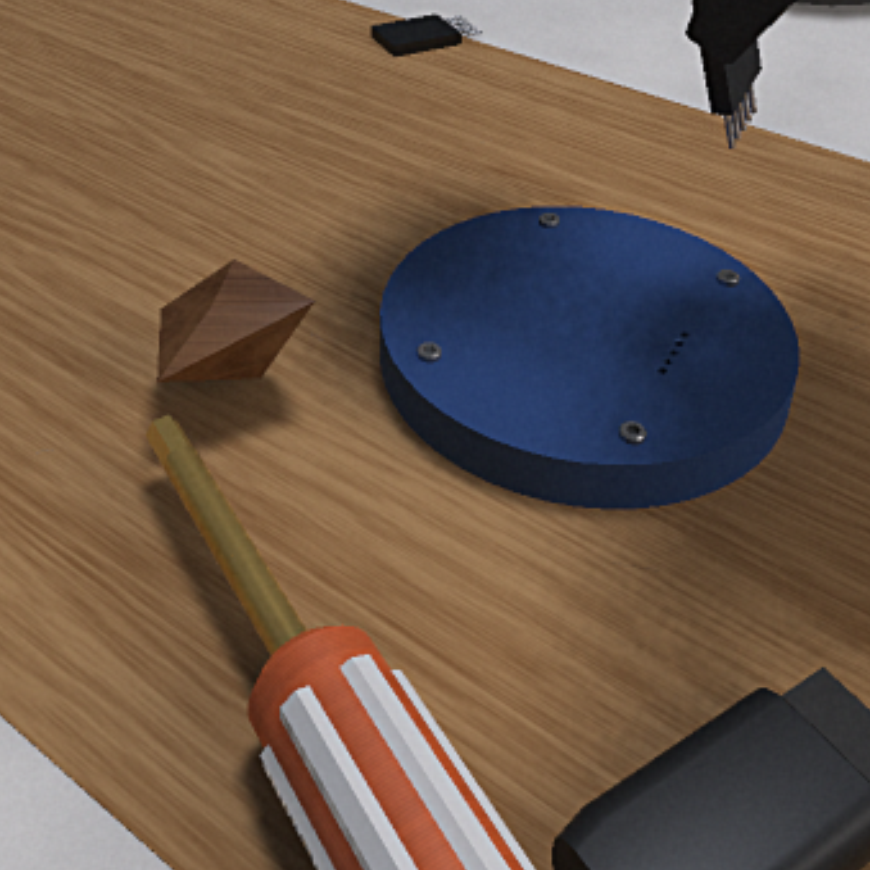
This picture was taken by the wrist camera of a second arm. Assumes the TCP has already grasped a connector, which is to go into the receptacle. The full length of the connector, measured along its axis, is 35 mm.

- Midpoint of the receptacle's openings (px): (673, 351)
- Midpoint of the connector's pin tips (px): (743, 129)
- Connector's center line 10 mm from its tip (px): (736, 88)
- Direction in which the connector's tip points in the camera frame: [0.28, 0.84, 0.47]
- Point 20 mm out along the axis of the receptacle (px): (686, 274)

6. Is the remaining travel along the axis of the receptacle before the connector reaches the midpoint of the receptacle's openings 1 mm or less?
No
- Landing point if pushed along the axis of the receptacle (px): (714, 289)

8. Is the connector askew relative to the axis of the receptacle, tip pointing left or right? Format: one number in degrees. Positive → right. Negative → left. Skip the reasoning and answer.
16

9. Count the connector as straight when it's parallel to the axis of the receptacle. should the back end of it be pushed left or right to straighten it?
right

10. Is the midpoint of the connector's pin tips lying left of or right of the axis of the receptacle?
Right

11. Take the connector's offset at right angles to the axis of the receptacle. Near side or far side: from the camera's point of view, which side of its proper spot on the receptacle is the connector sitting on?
Far side

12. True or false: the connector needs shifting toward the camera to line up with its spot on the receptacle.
True
